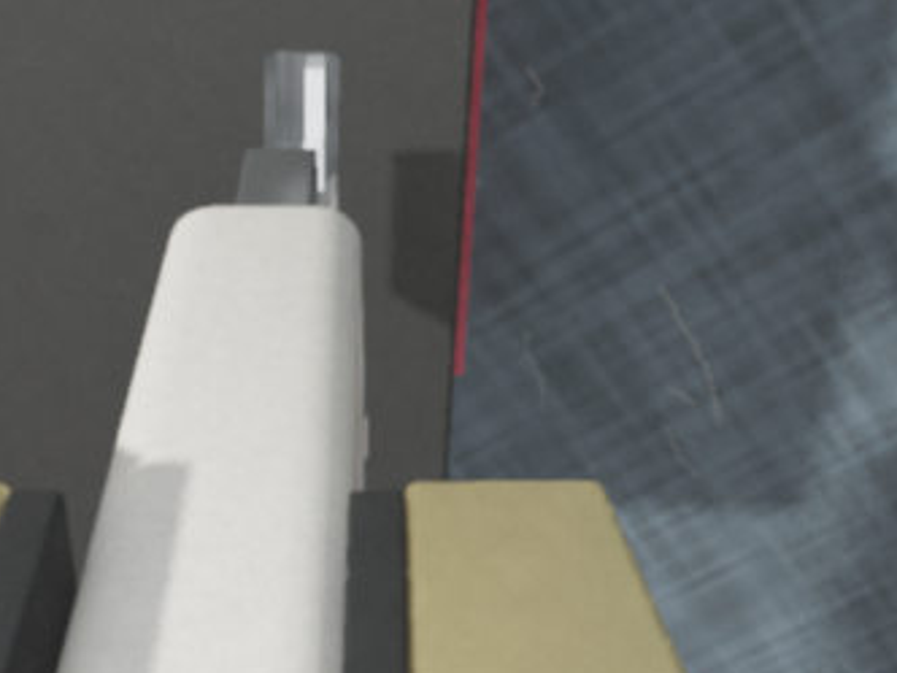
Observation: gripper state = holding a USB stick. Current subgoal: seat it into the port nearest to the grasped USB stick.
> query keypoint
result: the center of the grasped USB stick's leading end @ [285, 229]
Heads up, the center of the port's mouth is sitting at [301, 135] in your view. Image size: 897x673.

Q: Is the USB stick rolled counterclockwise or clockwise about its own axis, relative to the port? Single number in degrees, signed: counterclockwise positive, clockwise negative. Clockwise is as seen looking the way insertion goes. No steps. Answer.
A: 3
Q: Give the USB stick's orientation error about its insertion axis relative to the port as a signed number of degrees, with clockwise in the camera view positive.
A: -3°
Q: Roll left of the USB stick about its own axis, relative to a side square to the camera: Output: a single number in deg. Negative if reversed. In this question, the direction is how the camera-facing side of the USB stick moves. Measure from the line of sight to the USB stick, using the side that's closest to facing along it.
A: 9
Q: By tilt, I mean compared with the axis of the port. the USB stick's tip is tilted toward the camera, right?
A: yes
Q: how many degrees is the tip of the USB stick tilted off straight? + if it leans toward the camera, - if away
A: +2°
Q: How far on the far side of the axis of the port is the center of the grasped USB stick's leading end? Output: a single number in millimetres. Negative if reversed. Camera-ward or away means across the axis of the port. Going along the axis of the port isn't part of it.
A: 2
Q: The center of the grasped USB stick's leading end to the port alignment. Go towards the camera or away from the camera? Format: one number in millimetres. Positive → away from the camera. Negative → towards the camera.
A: -2
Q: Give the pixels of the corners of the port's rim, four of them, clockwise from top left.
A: [264, 51], [339, 53], [336, 215], [264, 213]
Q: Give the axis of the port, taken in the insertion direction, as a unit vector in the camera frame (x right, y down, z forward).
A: [0.02, -0.41, 0.91]
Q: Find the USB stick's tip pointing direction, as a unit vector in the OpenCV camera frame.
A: [0.02, -0.44, 0.90]
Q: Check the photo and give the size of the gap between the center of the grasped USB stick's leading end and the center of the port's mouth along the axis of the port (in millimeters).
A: 11
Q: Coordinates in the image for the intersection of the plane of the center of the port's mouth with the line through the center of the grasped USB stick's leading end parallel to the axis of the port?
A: [294, 153]
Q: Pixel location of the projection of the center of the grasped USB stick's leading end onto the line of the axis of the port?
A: [292, 209]
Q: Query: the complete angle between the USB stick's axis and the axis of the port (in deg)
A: 2
